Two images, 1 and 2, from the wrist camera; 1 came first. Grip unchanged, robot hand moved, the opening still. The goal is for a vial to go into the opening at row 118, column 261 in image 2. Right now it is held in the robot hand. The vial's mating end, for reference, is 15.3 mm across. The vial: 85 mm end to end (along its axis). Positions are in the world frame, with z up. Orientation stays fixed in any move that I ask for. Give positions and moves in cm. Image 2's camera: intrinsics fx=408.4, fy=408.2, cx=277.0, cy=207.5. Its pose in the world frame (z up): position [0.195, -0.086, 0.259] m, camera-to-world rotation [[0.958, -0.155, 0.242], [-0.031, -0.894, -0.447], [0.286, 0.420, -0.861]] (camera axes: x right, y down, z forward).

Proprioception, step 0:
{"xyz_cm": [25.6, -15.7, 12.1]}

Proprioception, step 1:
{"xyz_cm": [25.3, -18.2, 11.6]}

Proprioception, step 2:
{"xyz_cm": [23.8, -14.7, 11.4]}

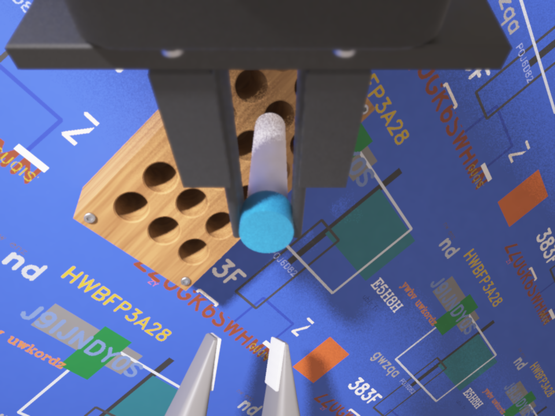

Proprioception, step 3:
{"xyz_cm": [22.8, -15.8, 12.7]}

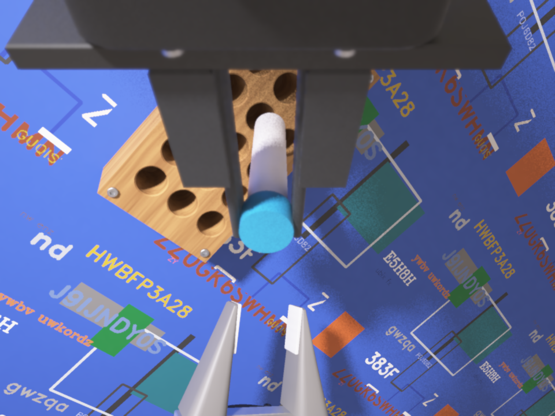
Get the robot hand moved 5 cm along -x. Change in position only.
[-5.0, 0.0, 0.0]

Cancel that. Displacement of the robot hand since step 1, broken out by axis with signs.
[-2.5, 2.4, 1.1]

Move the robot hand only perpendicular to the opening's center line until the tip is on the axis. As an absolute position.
[22.9, -15.9, 12.7]
